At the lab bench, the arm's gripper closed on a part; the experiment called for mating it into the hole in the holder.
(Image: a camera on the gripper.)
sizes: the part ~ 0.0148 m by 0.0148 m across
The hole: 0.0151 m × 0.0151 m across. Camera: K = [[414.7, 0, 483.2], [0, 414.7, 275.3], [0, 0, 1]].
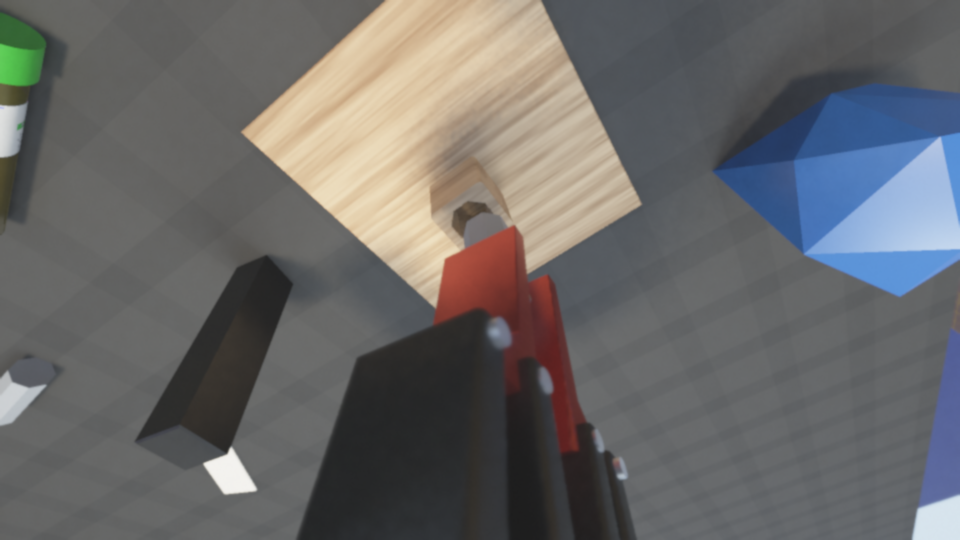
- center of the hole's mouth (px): [473, 220]
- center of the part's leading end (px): [486, 232]
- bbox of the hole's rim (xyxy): [451, 201, 494, 238]
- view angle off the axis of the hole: 30°
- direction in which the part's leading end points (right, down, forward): [-0.10, -0.57, 0.81]
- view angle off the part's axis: 30°
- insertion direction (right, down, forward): [-0.12, -0.60, 0.79]
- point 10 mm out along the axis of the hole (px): [476, 235]
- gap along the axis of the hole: 11.8 mm
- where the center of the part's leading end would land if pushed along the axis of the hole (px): [482, 216]
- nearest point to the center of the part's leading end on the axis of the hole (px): [476, 238]
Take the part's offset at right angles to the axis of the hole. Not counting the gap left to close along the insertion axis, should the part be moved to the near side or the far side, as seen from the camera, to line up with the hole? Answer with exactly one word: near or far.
far
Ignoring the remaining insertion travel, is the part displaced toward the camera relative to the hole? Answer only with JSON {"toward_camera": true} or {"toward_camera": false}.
{"toward_camera": true}
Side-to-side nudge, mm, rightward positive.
-3.6 mm
